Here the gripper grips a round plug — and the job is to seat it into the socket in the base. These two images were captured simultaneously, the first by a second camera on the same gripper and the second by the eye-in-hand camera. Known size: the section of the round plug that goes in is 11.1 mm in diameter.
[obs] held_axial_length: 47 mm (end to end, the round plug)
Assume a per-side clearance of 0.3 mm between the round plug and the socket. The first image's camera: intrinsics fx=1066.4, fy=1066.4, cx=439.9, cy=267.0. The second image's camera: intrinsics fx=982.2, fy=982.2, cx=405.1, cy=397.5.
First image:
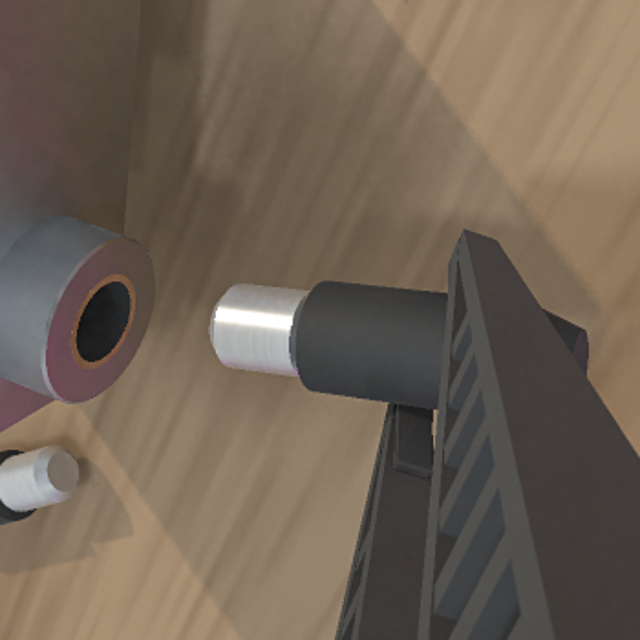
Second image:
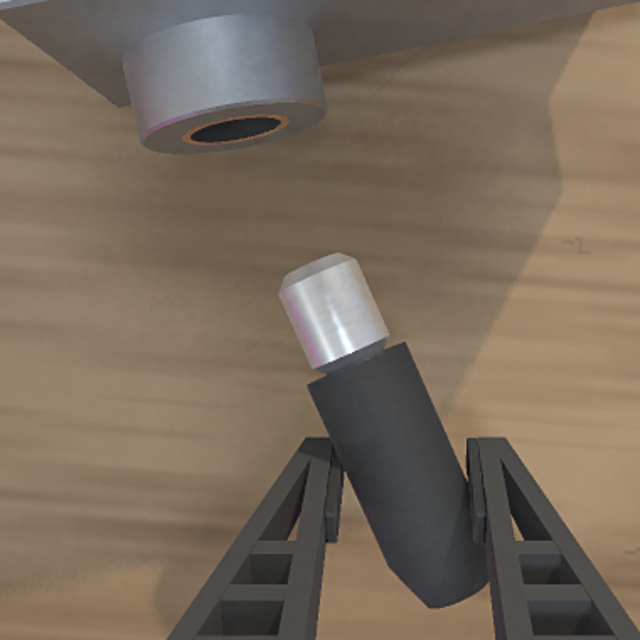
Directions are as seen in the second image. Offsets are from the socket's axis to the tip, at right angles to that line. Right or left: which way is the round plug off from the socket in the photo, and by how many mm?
Right, 6 mm

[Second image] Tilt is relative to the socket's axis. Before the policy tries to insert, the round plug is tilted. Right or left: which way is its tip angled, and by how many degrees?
Left, 13 degrees
